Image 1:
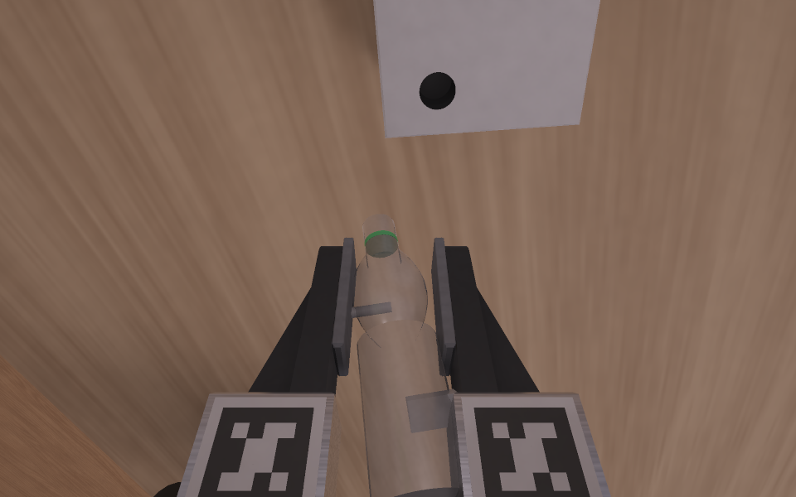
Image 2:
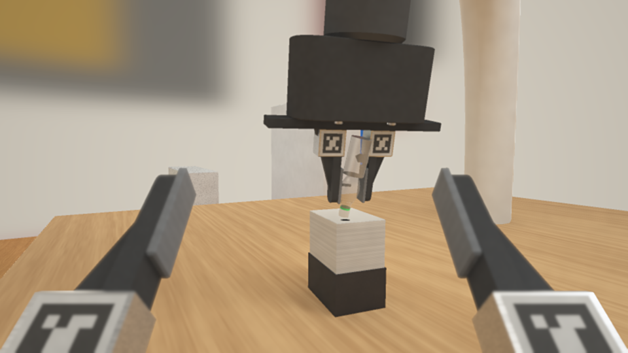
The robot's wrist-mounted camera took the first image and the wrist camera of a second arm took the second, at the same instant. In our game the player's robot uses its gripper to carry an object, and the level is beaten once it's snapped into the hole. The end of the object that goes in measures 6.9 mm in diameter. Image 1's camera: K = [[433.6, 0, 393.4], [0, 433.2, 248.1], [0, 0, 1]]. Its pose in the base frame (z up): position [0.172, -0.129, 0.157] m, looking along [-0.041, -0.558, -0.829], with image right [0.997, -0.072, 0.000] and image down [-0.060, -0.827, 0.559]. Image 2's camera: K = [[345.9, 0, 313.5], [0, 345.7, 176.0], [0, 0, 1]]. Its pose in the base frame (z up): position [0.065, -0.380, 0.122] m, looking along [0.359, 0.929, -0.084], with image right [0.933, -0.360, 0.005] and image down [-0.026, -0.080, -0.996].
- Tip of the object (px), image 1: (378, 225)
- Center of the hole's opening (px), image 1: (437, 91)
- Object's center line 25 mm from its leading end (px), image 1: (394, 323)
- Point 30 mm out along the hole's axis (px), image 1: (455, 146)
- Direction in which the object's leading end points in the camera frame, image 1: [-0.13, -0.73, 0.67]
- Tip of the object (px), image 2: (343, 215)
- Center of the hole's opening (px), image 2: (345, 220)
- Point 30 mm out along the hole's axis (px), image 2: (345, 179)
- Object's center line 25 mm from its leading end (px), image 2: (351, 180)
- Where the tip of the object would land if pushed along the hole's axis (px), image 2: (343, 228)
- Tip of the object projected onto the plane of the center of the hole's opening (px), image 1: (379, 205)
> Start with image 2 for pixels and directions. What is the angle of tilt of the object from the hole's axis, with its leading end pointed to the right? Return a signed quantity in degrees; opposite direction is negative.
-12
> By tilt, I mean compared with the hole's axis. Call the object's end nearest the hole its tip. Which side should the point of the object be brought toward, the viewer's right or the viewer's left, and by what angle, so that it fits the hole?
The viewer's right, 12°
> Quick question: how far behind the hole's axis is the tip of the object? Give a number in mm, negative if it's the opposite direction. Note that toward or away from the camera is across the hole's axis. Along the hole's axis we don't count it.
-28
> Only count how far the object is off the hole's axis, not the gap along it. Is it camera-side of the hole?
Yes.
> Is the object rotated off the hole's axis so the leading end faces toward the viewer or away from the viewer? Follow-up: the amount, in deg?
9° away
